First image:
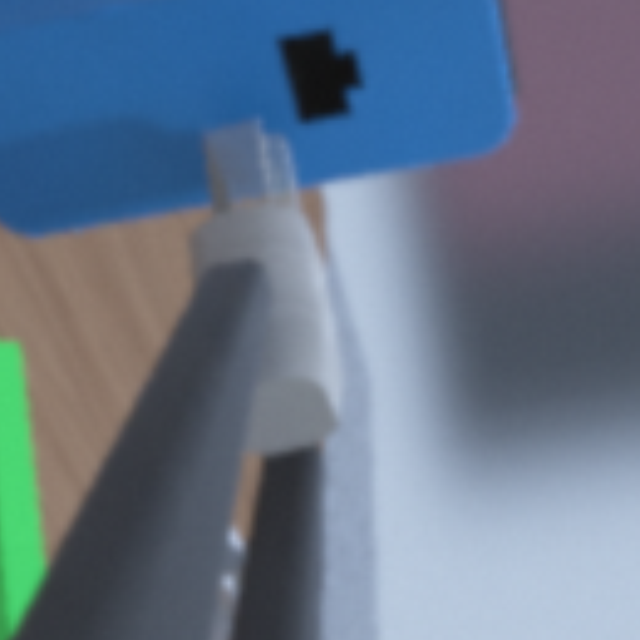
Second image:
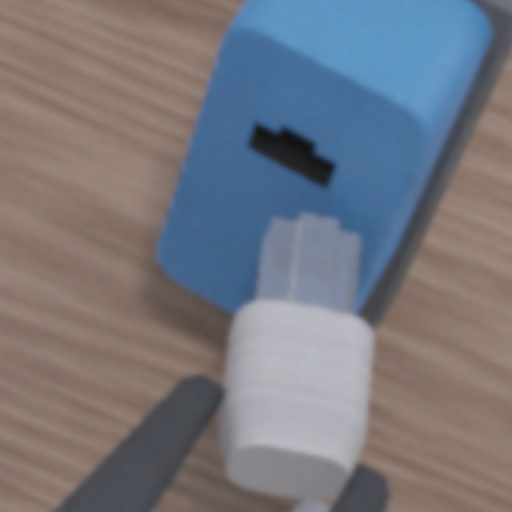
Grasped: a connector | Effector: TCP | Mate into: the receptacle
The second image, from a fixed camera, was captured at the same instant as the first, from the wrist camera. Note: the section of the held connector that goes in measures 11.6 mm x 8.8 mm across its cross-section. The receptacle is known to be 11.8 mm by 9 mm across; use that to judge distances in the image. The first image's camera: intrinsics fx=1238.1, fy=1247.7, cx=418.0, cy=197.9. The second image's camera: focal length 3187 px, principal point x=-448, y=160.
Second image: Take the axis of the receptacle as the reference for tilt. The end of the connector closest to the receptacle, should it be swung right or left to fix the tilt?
It should be swung right.
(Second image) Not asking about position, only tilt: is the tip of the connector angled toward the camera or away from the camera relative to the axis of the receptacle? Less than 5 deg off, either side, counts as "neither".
away
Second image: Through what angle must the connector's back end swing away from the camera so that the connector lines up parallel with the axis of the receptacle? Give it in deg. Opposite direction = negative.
+8.3
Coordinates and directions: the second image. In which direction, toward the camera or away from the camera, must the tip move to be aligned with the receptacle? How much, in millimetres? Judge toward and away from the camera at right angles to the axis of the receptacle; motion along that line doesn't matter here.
toward, 10 mm
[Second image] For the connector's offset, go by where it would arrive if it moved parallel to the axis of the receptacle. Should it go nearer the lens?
Yes
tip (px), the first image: x=242, y=155
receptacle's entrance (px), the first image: x=314, y=77
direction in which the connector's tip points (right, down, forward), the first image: [-0.19, -0.76, 0.62]
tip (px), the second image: x=311, y=238
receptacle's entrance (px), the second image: x=291, y=155
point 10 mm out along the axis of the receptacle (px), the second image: x=255, y=211
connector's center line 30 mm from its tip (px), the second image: x=291, y=428
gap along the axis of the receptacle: 3 mm
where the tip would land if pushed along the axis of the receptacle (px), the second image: x=322, y=220
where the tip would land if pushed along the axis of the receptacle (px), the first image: x=244, y=142
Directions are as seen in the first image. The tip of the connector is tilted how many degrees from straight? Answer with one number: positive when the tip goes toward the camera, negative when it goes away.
+17.8°
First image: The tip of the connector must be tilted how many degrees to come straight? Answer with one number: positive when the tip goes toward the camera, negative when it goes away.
-17.8°
